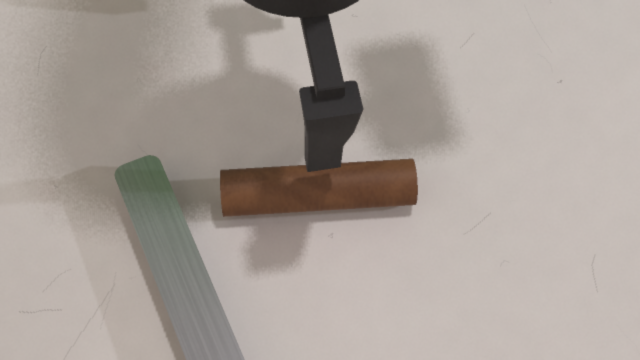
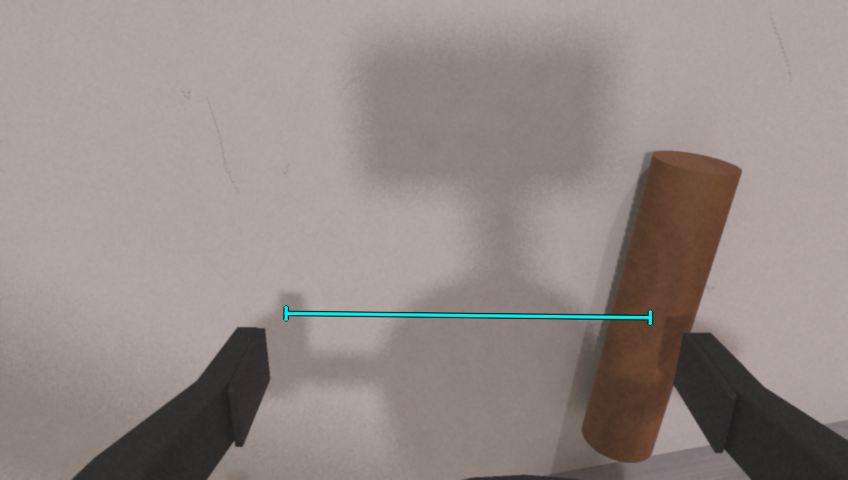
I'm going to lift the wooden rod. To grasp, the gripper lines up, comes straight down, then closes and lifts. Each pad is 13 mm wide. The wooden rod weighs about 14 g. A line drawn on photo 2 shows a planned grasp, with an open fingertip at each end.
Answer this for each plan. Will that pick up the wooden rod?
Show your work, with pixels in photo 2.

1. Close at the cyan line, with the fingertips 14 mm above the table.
Open fingertips: (286, 313) and (650, 317)
Way in: a finger hits the wooden rod at (674, 304).
Answer: No
